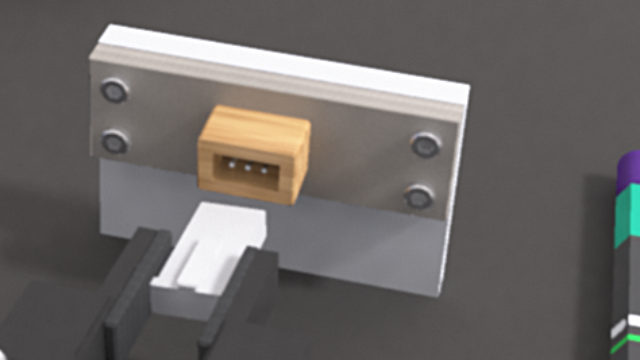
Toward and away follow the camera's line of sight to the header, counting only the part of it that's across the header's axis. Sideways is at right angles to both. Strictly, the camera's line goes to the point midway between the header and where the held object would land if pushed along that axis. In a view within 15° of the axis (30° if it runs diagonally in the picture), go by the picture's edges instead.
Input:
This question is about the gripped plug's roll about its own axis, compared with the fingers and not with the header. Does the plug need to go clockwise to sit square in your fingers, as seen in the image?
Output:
Yes
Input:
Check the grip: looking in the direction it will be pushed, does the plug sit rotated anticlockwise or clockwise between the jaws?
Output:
It sits rotated anticlockwise between the jaws.
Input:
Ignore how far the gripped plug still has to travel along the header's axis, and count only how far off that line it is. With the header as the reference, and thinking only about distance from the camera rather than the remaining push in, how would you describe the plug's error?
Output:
Further from the camera than the target
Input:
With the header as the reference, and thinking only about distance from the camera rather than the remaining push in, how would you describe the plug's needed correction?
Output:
Closer to the camera
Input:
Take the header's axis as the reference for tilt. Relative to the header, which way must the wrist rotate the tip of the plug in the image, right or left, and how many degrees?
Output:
Left, 3 degrees
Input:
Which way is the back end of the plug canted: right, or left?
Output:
It's canted left.
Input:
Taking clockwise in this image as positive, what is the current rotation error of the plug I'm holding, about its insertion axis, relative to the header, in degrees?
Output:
-5°
